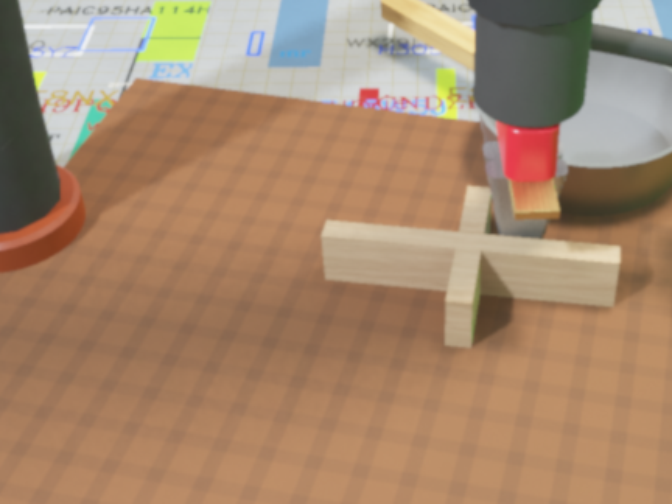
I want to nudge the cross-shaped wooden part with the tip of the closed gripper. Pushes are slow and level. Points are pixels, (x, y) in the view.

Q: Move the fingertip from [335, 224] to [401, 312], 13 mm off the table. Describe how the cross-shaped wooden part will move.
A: It slides, and turns counterclockwise by about 45° (seen from above).
